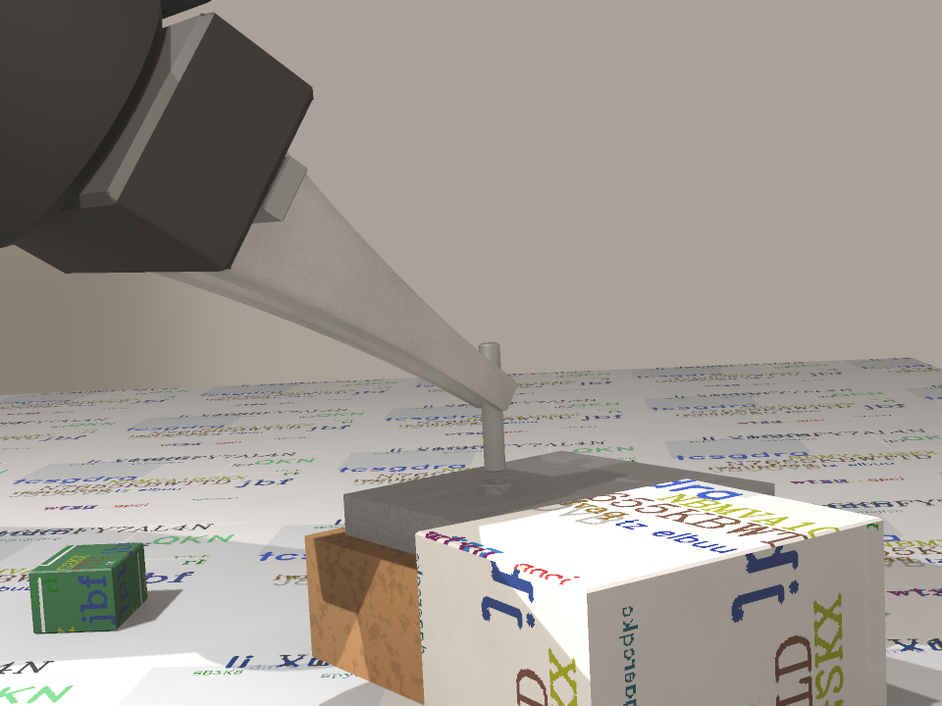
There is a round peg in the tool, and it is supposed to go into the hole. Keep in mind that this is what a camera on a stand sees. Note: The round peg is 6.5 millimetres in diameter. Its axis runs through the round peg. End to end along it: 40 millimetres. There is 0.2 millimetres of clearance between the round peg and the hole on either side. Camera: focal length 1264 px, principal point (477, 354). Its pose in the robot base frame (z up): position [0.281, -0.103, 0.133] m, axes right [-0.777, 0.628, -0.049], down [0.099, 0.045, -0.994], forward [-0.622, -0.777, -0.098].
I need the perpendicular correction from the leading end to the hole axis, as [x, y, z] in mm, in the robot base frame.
[0.0, 0.2, 0.0]
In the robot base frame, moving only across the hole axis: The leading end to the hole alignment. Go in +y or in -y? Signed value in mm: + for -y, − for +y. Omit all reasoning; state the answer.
0
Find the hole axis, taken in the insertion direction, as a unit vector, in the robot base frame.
[0.00, 0.00, -1.00]
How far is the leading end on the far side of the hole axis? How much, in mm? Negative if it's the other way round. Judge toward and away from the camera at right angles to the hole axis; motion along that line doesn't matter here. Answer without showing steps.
0
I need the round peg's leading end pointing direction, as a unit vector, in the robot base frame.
[0.00, 0.00, -1.00]
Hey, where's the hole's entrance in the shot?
(496, 481)
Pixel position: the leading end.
(495, 470)
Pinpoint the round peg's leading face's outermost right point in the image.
(503, 470)
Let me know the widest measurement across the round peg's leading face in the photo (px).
17 px
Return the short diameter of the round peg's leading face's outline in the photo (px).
3 px
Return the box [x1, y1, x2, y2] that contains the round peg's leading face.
[486, 469, 503, 472]
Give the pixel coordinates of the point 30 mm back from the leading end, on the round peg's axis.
(490, 374)
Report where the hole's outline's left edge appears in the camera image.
(484, 482)
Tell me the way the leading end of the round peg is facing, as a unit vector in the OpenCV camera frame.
[0.05, 0.99, 0.10]
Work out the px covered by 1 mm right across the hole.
3.2
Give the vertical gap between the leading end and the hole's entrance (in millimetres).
3 mm
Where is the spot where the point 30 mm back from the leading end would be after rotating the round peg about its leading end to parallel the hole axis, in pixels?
(490, 374)
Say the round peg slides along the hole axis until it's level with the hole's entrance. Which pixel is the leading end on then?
(495, 481)
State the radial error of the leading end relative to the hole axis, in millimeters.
0 mm
